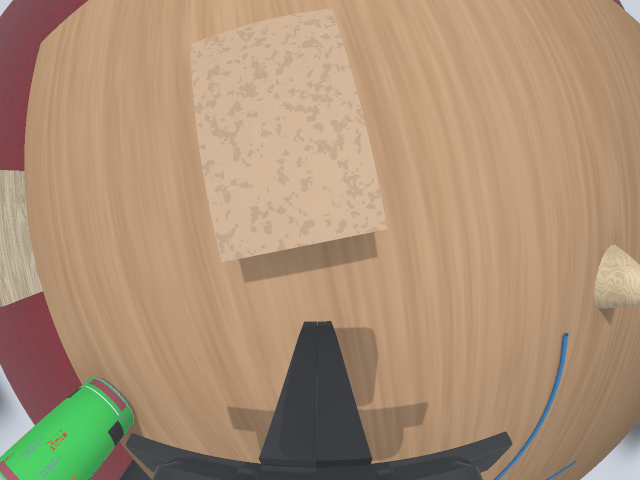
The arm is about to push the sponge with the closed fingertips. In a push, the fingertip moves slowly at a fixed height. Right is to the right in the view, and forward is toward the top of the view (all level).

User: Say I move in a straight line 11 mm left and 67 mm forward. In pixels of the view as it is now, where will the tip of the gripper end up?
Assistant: (293, 193)

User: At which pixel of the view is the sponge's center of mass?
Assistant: (281, 127)

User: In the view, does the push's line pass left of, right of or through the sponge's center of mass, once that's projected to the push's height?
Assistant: Through it

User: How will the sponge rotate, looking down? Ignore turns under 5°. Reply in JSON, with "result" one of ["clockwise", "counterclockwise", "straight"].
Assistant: {"result": "straight"}
